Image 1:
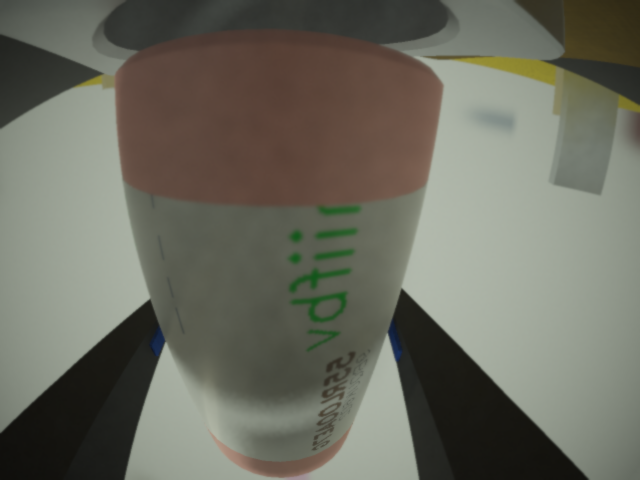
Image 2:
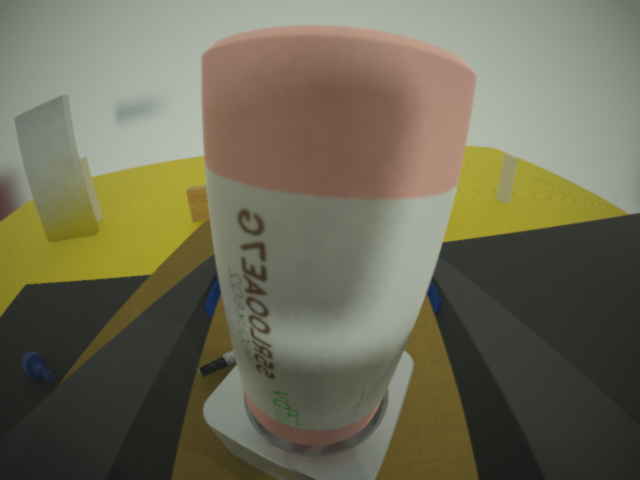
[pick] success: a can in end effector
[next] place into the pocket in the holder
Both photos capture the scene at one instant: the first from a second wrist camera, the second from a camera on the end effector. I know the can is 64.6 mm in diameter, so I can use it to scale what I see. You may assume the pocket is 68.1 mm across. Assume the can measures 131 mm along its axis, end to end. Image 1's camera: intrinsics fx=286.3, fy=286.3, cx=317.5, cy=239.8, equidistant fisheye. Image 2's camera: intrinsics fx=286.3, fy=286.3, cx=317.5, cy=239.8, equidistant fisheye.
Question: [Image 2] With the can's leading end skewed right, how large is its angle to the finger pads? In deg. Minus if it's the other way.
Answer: -4
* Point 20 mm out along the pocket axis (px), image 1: (277, 123)
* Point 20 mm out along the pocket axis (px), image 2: (314, 367)
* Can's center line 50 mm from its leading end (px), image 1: (274, 268)
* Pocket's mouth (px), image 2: (315, 389)
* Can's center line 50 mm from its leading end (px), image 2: (319, 311)
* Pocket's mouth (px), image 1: (275, 33)
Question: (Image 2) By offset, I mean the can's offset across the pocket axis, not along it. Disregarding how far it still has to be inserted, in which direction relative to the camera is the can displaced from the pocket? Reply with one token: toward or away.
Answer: toward
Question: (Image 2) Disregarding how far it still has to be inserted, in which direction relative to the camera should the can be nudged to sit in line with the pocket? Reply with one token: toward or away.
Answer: away
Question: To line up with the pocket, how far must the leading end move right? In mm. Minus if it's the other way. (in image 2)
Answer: 1
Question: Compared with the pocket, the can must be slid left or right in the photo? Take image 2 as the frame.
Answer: Right
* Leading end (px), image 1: (280, 61)
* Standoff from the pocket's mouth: 7 mm
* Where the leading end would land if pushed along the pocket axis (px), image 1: (280, 32)
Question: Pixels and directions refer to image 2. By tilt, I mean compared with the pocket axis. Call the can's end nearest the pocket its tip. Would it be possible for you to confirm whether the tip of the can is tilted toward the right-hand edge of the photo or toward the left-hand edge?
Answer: It is tilted toward the left-hand edge.
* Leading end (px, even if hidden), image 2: (313, 384)
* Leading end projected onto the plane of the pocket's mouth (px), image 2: (313, 391)
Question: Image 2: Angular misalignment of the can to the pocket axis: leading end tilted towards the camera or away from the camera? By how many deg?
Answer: 0 degrees
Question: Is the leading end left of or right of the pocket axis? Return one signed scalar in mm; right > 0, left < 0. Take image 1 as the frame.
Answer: 1
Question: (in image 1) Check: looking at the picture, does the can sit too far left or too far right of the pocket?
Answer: Too far right
